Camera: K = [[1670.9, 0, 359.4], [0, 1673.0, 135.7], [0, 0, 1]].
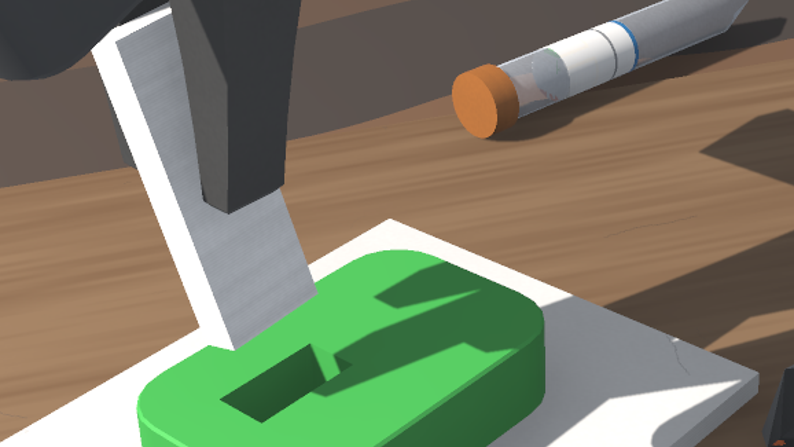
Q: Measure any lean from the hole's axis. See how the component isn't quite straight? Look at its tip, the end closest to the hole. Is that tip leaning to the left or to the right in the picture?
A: Right
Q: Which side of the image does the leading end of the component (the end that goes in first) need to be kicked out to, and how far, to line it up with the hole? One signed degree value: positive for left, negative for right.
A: 14°
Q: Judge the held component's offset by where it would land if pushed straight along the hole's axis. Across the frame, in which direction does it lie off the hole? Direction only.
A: left
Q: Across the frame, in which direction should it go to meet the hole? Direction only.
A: right
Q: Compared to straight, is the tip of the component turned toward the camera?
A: Yes
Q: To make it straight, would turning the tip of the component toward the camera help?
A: No
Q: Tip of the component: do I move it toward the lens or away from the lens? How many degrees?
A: Away from the lens, 9°
